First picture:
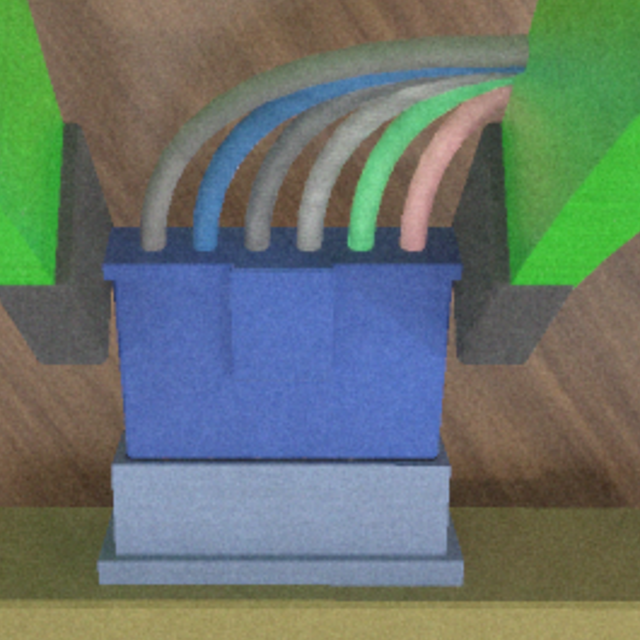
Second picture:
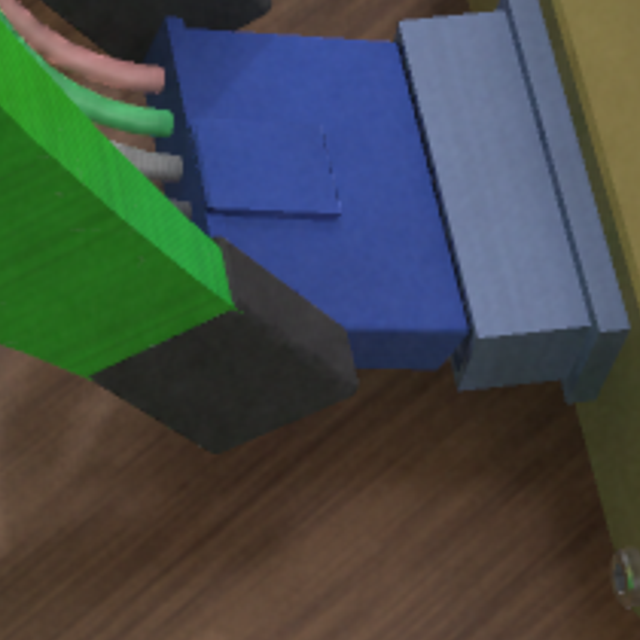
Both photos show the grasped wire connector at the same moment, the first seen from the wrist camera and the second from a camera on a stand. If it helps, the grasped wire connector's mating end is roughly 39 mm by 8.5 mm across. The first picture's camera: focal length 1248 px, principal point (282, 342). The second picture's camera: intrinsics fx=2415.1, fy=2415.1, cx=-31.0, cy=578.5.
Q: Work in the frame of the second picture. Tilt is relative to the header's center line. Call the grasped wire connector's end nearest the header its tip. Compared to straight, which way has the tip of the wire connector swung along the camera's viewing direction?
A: Away from the camera
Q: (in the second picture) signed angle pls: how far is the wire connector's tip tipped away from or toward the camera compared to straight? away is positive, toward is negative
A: +13°
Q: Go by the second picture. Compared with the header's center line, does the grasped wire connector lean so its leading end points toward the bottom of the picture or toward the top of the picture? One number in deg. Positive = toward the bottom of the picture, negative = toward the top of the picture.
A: 8
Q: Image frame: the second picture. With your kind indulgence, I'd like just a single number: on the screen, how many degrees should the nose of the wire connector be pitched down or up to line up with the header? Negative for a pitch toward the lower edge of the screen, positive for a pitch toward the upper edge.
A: +8°
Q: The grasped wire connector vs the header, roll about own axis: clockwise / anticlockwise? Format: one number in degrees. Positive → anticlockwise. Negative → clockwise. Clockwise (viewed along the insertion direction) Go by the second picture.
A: 0
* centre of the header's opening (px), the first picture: (281, 446)
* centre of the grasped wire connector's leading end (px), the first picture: (282, 438)
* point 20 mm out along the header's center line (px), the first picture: (281, 297)
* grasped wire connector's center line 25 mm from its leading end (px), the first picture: (282, 269)
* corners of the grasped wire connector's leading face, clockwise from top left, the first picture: (133, 418), (431, 418), (438, 459), (126, 459)
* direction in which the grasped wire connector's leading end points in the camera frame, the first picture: [0.00, 0.83, 0.55]
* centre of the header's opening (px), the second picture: (427, 203)
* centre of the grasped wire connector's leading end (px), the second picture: (417, 203)
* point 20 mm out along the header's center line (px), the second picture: (251, 222)
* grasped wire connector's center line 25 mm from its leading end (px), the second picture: (210, 193)
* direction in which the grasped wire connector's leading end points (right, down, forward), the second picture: [0.96, 0.00, 0.29]
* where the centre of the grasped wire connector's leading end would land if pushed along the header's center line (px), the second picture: (427, 202)
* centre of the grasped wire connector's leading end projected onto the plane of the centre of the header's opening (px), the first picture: (282, 446)
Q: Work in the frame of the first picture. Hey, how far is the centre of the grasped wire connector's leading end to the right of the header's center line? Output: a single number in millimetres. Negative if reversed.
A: 0.2
